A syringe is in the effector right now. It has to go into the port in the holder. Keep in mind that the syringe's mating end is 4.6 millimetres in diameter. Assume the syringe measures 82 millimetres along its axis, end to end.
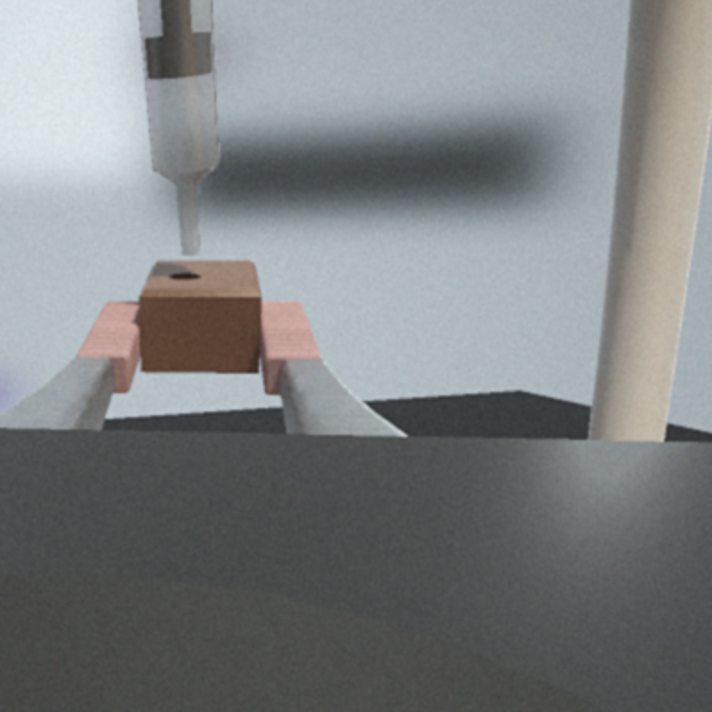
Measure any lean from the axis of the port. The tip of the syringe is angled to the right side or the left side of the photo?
It is angled to the right side.

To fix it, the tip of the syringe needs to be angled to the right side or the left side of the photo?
It needs to be angled to the left side.

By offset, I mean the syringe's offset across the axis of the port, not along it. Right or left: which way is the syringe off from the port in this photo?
It's off to the right.

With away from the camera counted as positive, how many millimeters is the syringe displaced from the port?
3 mm

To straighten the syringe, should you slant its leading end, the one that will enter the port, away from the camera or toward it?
toward
